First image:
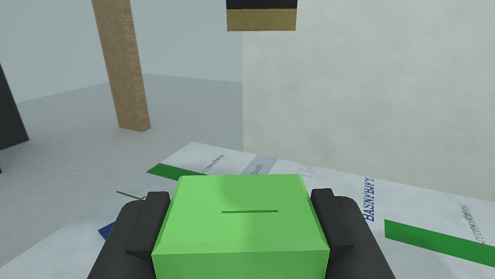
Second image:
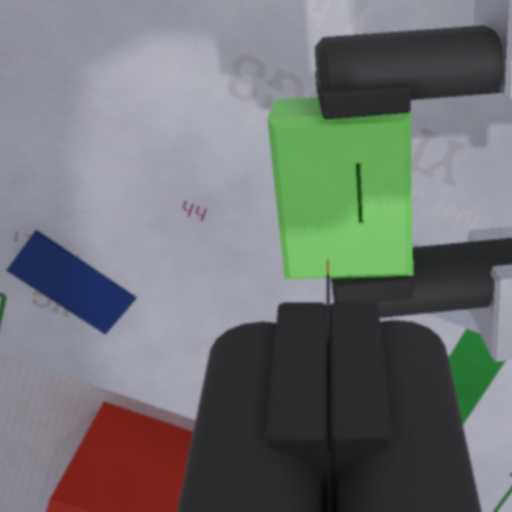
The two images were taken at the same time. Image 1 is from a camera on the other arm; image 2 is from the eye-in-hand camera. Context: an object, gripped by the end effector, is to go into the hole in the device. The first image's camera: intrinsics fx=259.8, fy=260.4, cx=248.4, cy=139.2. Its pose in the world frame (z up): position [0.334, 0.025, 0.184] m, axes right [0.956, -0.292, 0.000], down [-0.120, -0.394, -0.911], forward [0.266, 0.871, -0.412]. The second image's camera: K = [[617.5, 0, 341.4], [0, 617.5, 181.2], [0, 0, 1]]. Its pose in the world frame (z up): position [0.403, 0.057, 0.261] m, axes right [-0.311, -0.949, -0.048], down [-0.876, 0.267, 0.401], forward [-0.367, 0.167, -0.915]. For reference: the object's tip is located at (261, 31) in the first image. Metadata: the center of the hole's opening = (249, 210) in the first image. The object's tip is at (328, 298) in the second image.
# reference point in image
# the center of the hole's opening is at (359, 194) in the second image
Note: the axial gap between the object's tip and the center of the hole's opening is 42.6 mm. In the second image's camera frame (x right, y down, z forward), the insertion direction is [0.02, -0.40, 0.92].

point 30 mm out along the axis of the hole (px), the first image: (250, 97)
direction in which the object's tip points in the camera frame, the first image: [0.01, 0.88, 0.48]
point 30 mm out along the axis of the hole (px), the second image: (359, 267)
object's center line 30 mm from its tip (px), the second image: (329, 460)
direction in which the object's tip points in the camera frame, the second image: [-0.02, -0.41, 0.91]
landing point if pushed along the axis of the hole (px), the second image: (336, 185)
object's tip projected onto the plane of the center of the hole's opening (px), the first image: (257, 199)
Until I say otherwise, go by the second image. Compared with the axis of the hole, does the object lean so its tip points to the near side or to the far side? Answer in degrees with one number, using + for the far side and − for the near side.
-1
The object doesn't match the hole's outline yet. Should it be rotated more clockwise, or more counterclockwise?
It should be rotated more counterclockwise.
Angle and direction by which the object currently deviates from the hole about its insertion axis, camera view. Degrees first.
3° clockwise
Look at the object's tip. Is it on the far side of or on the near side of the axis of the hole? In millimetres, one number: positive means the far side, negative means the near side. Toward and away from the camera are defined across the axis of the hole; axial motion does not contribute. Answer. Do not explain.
-2.0
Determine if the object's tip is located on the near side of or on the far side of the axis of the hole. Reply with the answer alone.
near side
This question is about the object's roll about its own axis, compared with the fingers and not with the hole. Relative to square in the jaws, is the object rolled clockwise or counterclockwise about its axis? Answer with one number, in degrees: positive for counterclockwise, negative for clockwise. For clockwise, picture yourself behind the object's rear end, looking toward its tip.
0
